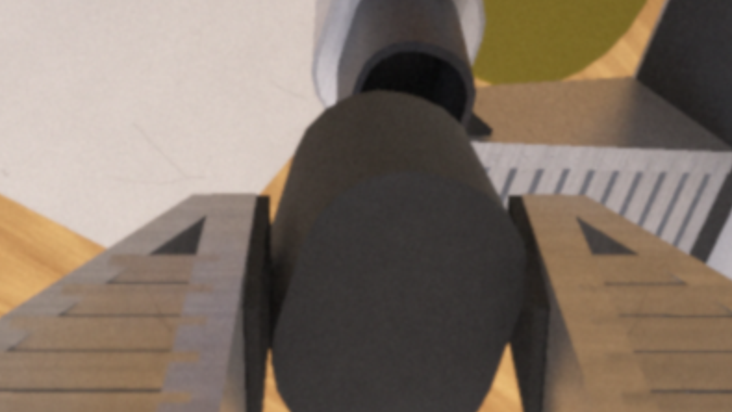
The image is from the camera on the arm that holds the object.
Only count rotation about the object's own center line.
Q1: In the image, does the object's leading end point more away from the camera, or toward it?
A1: away

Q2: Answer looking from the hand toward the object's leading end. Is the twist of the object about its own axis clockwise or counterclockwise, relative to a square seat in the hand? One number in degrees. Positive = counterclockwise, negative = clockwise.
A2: -17

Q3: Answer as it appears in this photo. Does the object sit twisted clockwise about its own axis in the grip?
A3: yes

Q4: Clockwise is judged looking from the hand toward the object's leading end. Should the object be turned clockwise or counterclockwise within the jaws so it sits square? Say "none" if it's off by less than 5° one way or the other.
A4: counterclockwise

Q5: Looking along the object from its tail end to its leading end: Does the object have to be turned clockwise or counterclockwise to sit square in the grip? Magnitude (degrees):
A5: counterclockwise, 17°
